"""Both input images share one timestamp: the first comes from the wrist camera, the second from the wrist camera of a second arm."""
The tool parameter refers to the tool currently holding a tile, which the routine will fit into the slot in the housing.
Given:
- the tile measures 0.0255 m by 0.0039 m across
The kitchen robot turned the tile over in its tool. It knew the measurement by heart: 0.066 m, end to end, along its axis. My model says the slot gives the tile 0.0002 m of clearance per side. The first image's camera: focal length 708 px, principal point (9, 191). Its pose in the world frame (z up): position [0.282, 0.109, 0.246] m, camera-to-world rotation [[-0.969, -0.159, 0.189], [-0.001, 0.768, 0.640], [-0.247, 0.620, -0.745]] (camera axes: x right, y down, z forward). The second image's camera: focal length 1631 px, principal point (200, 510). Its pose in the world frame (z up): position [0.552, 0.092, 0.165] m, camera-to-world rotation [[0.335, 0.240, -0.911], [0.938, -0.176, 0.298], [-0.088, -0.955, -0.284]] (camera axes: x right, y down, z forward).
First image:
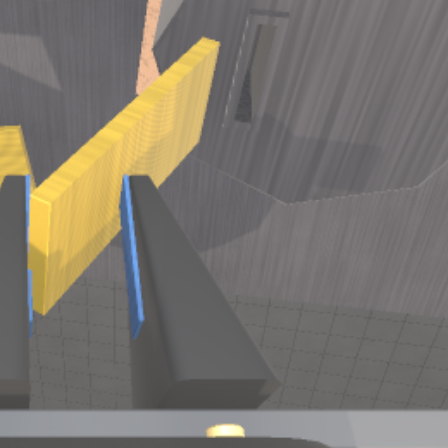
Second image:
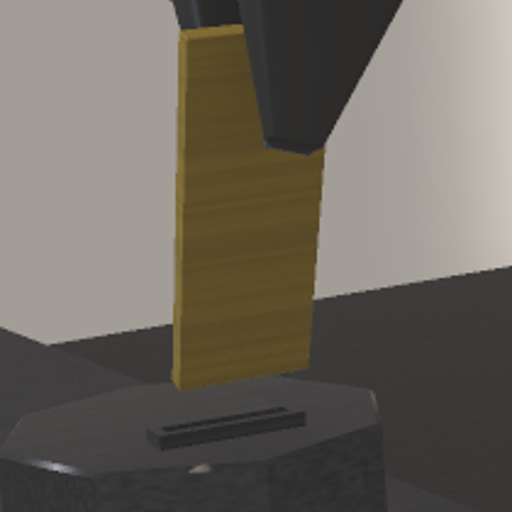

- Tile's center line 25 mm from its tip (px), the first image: (150, 143)
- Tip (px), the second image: (240, 375)
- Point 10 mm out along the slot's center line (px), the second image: (221, 368)
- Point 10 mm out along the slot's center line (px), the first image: (254, 98)
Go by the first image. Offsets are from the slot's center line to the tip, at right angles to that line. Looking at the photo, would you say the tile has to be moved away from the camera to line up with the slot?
Yes
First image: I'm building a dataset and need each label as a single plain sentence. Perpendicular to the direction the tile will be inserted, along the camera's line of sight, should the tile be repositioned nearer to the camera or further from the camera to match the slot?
It should be repositioned further from the camera.
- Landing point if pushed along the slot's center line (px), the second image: (245, 431)
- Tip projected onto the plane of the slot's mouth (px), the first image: (203, 67)
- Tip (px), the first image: (201, 91)
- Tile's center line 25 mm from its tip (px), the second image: (246, 254)
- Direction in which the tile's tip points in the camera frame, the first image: [0.58, -0.51, 0.63]
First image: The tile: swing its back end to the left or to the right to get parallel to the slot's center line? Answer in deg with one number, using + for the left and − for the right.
-21
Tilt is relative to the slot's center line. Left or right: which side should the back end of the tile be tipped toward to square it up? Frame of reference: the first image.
Right
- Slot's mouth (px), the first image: (254, 75)
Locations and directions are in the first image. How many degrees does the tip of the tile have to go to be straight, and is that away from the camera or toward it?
4°, toward the camera
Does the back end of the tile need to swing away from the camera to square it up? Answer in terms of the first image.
Yes
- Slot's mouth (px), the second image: (225, 419)
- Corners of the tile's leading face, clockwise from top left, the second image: (172, 381), (300, 358), (308, 369), (179, 392)
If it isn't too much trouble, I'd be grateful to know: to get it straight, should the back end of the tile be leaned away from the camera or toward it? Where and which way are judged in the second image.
Away
